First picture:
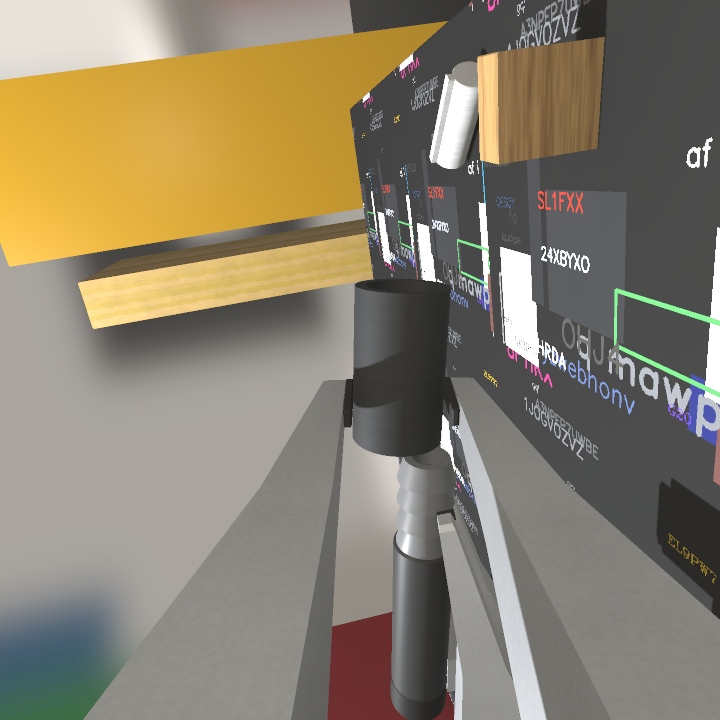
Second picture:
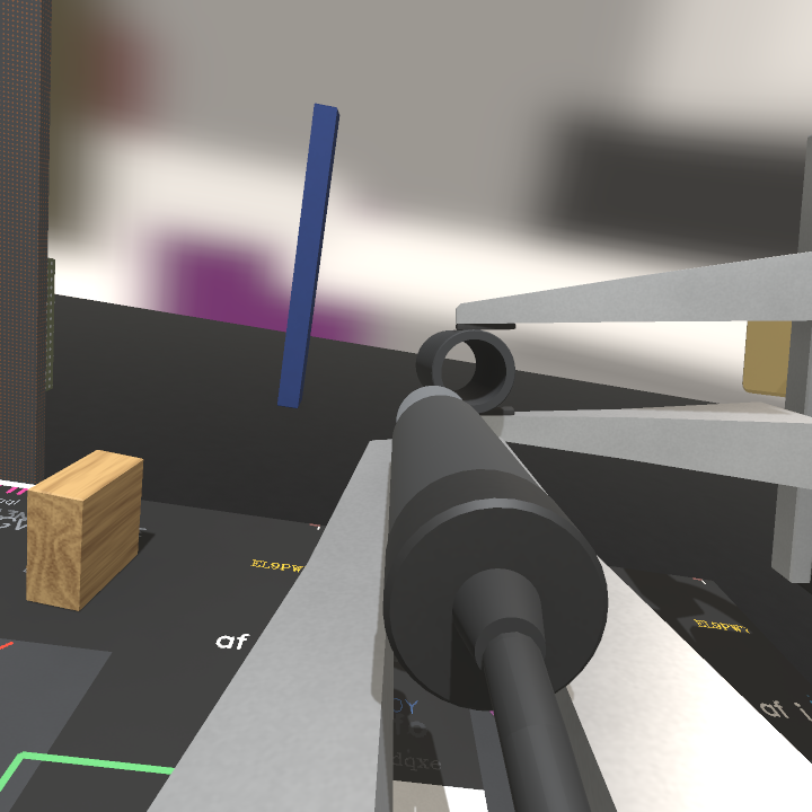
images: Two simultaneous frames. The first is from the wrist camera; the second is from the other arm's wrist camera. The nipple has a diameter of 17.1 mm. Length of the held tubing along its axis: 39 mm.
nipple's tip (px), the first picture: (427, 456)
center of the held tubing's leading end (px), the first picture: (396, 436)
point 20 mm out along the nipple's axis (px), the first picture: (429, 393)
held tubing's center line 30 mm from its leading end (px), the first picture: (401, 322)
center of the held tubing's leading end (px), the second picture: (474, 372)
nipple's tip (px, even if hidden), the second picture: (431, 417)
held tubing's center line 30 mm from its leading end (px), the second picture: (454, 366)
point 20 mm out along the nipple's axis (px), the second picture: (427, 404)
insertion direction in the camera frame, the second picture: [0.01, 0.14, -0.99]
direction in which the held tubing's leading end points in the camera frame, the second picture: [0.09, 0.11, -0.99]
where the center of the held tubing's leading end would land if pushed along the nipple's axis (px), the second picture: (481, 377)
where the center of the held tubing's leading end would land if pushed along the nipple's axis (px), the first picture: (395, 481)
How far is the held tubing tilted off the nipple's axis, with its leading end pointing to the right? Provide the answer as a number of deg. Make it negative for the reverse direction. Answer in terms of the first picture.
-1
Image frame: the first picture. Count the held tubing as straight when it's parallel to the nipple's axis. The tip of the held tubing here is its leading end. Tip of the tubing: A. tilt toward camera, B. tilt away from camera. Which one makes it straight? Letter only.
B
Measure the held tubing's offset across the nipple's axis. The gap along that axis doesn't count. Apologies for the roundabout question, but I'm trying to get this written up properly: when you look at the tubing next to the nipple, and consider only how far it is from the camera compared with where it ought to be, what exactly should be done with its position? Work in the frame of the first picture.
Move it farther from the camera
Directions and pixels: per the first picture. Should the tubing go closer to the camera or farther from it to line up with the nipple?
Farther
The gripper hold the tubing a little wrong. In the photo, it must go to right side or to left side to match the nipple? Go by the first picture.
Right side
